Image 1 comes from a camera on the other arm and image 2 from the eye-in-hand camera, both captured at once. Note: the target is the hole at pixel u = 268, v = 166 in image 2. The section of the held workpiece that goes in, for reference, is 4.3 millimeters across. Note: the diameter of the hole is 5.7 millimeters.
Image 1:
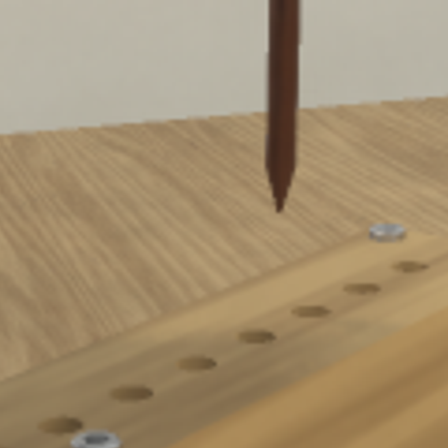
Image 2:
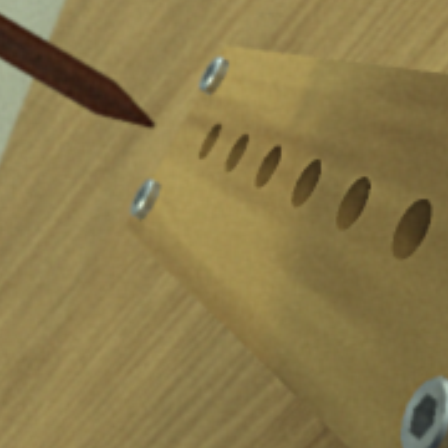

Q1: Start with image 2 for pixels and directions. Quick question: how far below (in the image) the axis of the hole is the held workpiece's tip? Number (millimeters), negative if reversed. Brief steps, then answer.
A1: Tip at (154, 126), hole at (268, 166)
Gap along the axis ≈ 15.7 mm
Pushed straight in, it lands at (267, 192)
Its miss has a component of 22.6 px toward the bottom of the picture
Scale that way ≈ 8.72 px/mm
Offset = 22.6 / 8.72 = 2.6 mm
Answer: 2.6
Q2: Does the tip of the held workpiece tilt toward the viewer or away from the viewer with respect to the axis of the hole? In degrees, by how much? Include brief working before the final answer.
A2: If it were straight, the held workpiece would be seen about 77° from end-on
It's seen about 78° from end-on
Its rear end leans 78 - 77 = 1° away from the viewer, so its tip points toward the viewer
Answer: 1° toward
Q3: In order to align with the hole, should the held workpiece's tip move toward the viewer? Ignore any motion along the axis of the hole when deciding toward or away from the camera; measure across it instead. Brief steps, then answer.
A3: Image 2: tip at (154, 126), hole at (268, 166)
Image 1: tip at (279, 211), hole at (310, 311)
Let g be the gap along the axis, d the offset away from image 2's camera, and s the offset downward in image 2
s ≈ 2.6 mm
In image 2 it looks 13.5 mm out along the axis: 0.95 g + 0.32 d = 13.5
In image 1 it looks -4.5 mm across the axis (right is positive): 0.57 d - 0.82 s = -4.5
Solving: g = 15.6 mm, d = -4.2 mm
Answer: no
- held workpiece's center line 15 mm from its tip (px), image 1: (282, 108)
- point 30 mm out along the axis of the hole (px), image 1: (313, 110)
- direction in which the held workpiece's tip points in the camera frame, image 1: [0.04, 0.95, 0.30]
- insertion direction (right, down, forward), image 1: [0.06, 0.95, 0.32]
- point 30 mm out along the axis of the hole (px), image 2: (55, 41)
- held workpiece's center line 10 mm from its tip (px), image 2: (79, 82)
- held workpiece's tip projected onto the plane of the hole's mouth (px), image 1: (278, 315)
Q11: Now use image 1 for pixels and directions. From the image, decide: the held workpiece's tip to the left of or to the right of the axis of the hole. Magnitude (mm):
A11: 4.5 mm left
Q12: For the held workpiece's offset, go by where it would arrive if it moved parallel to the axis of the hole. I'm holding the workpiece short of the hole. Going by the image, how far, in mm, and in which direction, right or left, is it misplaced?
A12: 4.5 mm, left
